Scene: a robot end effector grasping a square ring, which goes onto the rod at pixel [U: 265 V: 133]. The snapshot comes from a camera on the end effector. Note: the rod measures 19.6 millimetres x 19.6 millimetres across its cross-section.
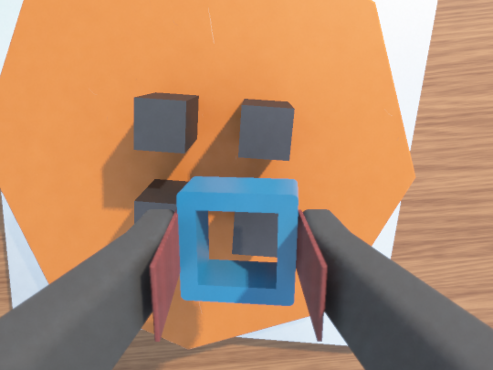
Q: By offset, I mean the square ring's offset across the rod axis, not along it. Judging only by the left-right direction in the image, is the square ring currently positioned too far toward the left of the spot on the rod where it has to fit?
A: Yes
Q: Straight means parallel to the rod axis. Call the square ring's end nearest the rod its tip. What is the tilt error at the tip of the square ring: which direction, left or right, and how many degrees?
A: Right, 4°
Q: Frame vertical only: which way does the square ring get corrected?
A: Toward the top
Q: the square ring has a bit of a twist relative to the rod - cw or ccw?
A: ccw
